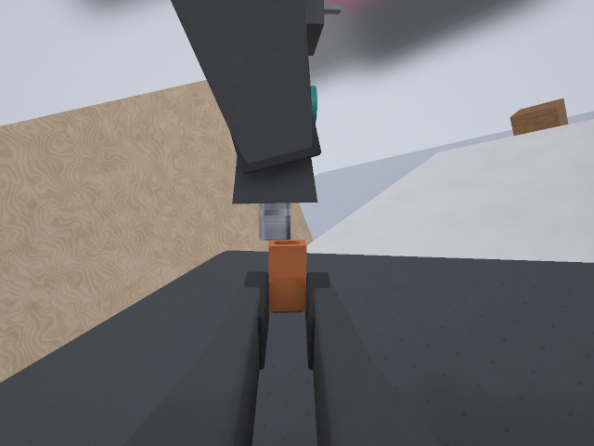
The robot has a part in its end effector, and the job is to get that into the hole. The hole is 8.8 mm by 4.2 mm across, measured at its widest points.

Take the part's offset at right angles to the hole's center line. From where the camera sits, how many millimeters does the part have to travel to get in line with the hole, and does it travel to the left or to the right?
3.4 mm, to the right
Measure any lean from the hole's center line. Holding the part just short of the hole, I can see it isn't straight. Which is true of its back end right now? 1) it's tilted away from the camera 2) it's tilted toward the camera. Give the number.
1
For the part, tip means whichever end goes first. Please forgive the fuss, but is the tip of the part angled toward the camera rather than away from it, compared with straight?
Yes
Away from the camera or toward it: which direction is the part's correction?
Away from the camera.
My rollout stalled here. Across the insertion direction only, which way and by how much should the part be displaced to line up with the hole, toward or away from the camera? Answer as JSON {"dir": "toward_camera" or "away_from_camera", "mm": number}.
{"dir": "away_from_camera", "mm": 21.8}
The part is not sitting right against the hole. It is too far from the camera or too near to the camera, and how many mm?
Too near to the camera, by 21.8 mm.
